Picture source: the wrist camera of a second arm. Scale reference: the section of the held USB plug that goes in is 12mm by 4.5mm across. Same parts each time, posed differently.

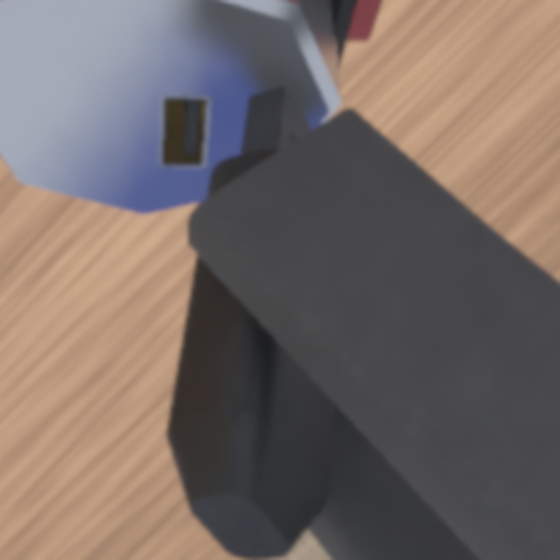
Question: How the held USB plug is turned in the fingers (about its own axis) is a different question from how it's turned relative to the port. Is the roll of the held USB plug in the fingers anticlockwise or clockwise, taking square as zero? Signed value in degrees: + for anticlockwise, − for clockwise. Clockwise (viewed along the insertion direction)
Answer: 30.3

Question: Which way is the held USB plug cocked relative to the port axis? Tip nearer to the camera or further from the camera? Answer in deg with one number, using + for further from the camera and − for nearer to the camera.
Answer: 6.8

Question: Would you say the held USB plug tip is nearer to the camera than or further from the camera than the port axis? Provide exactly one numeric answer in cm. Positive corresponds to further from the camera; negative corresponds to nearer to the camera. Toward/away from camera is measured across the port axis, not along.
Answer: -0.31

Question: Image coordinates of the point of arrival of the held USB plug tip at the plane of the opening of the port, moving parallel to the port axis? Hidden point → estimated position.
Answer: (288, 111)

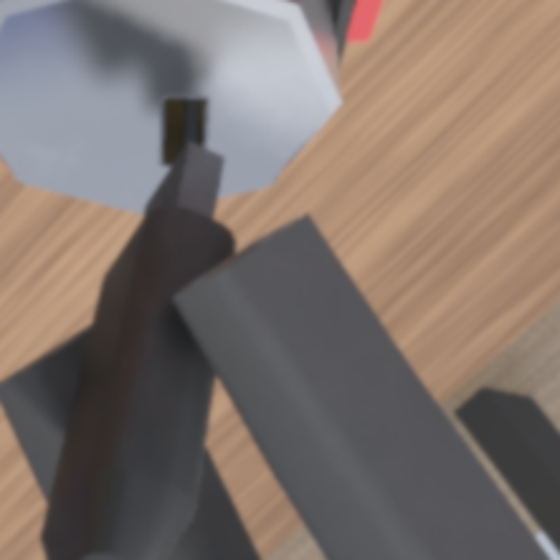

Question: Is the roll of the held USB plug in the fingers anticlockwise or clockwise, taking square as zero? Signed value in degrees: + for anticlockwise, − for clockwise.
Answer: 22.8

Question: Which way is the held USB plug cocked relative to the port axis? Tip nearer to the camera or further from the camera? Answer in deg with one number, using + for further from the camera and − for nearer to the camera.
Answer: 8.5

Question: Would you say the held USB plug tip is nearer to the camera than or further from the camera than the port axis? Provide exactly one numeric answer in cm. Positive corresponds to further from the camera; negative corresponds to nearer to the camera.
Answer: 0.00

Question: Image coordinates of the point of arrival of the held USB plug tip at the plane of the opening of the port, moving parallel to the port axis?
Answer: (184, 132)
